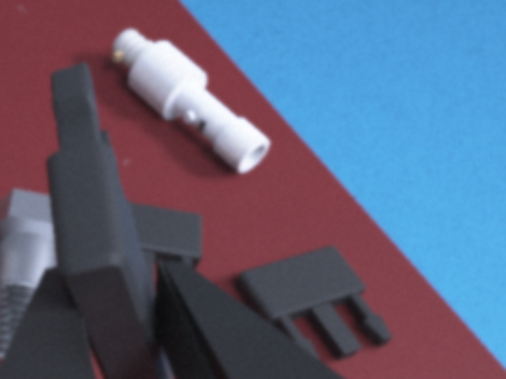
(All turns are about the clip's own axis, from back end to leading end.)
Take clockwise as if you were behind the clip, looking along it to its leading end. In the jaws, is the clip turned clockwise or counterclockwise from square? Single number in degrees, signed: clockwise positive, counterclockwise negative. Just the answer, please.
-17
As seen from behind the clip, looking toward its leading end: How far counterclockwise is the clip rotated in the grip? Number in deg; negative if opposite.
17
